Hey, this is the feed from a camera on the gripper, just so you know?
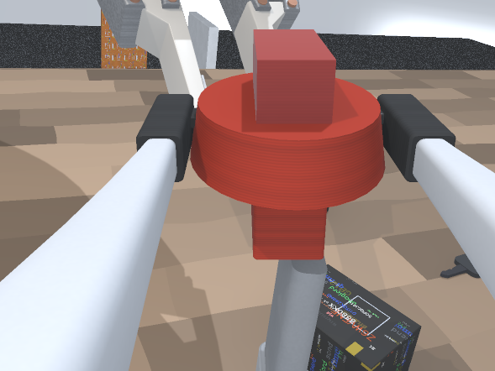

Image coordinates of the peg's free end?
[304, 241]

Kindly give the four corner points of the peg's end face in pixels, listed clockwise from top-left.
[284, 213], [314, 215], [329, 275], [293, 272]

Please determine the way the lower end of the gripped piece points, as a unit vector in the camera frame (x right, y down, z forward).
[0.00, 0.93, 0.36]

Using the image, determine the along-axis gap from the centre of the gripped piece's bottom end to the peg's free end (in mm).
1.8 mm

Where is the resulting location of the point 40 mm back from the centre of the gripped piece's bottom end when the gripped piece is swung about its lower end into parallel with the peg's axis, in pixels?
[305, 76]

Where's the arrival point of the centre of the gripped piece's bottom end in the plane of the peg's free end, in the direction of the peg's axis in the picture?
[282, 227]

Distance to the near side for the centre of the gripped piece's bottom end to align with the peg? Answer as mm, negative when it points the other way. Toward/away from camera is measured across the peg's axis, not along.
+4.4

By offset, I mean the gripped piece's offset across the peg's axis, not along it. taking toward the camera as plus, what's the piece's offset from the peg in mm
-4.4 mm

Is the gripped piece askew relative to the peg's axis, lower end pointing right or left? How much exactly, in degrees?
Right, 6°

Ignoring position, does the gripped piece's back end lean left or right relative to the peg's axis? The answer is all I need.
Left

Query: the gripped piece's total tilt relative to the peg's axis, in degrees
6°
